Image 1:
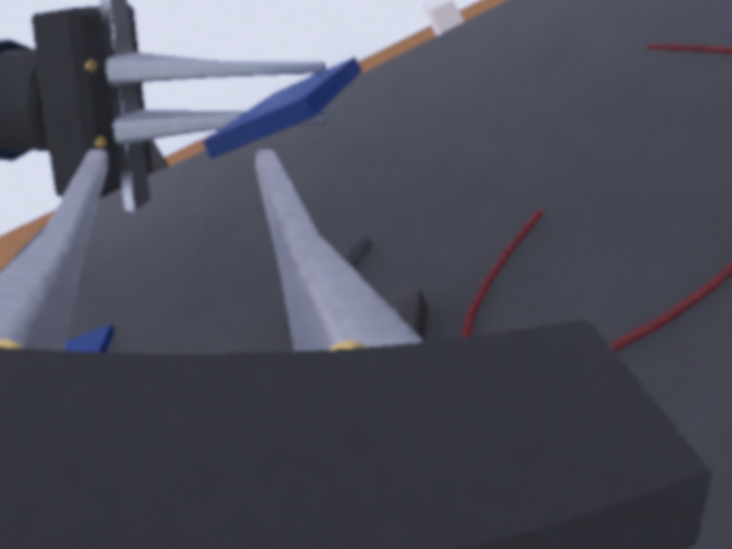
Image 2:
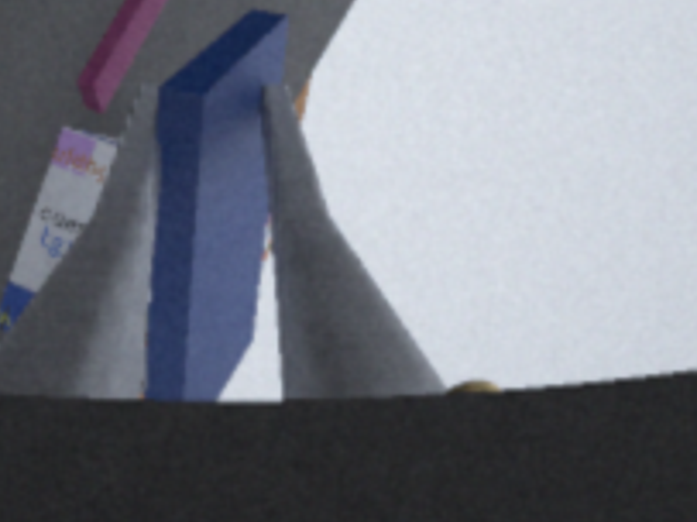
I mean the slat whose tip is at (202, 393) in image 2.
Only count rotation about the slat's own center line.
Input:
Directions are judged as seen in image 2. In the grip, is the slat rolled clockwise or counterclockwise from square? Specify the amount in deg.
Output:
clockwise, 21°
